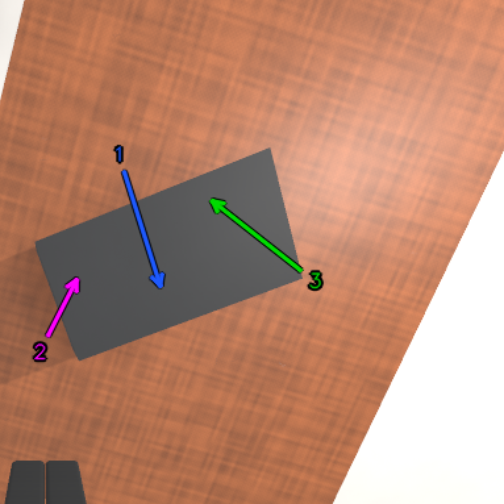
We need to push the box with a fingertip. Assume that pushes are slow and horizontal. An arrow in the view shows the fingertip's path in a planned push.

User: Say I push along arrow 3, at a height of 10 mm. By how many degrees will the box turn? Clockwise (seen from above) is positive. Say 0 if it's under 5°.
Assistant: -22

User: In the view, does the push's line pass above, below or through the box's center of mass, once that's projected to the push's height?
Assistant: Above it

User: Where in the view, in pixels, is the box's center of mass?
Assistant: (156, 263)

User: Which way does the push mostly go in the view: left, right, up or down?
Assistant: left

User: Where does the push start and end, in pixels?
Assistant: From (300, 270) to (212, 201)
